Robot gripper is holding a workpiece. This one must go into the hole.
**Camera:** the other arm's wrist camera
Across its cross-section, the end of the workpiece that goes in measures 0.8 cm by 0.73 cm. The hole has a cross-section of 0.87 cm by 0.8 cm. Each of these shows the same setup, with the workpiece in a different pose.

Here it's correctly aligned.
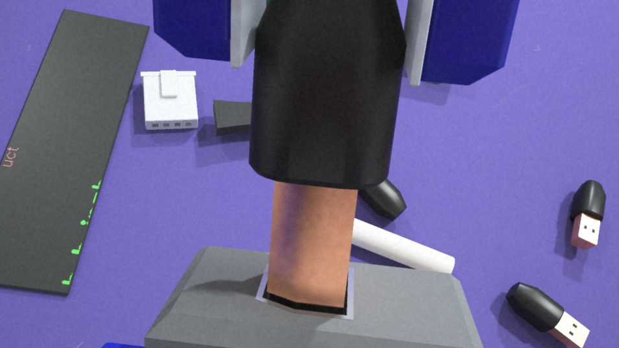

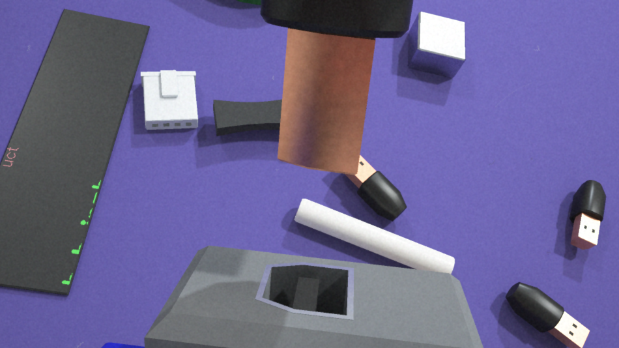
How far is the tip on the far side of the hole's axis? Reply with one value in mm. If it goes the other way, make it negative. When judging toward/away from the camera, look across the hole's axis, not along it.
2
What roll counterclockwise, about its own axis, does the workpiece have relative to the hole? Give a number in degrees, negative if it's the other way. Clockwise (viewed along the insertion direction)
-2

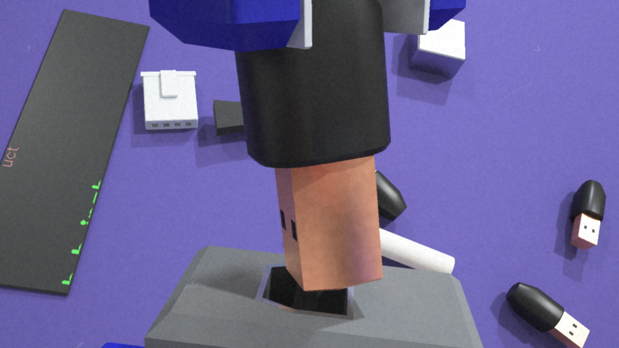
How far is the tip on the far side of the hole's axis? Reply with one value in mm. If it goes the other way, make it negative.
-1
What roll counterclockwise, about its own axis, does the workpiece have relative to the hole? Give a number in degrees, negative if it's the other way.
24

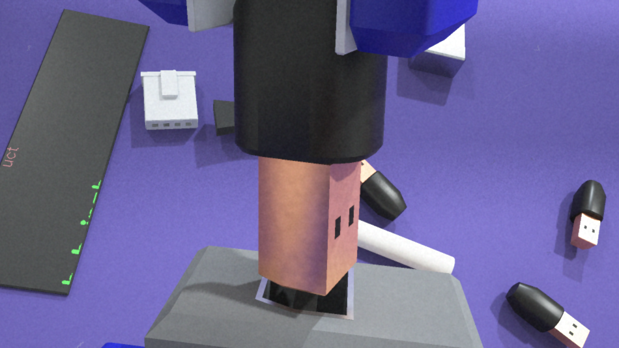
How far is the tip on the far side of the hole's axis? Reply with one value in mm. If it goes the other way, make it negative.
-1
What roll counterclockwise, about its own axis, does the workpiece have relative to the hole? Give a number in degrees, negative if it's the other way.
-19

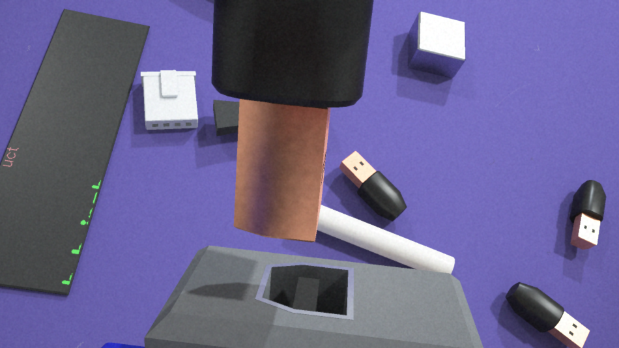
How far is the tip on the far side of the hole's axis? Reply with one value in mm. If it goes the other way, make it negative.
-1
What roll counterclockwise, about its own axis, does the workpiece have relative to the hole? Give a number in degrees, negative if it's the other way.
0

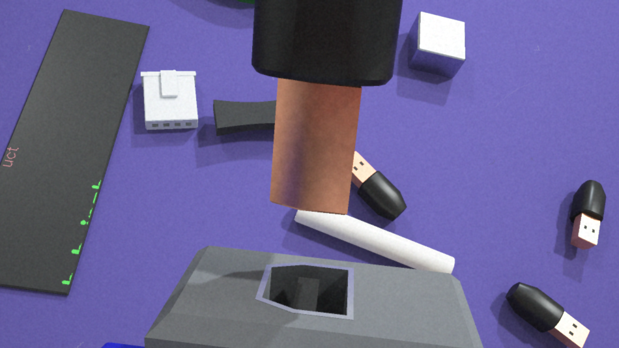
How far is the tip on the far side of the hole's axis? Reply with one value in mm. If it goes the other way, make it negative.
2
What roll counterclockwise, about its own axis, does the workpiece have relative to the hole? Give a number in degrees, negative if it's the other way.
0

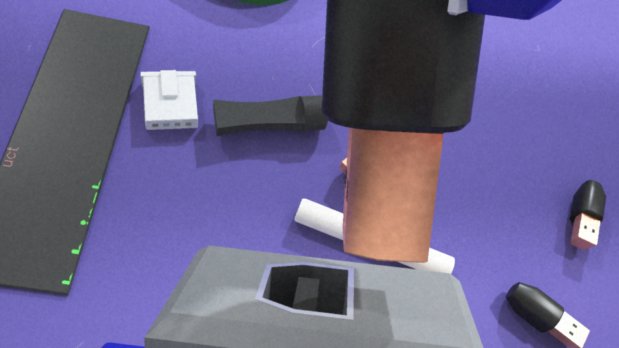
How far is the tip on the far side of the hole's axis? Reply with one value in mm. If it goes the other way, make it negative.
0
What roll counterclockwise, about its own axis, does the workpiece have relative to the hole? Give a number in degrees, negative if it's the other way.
3

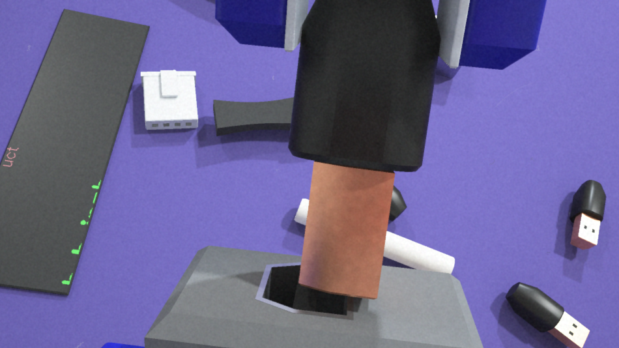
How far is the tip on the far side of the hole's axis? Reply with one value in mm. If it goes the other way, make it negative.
0
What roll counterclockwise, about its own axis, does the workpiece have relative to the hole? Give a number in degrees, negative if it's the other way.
0
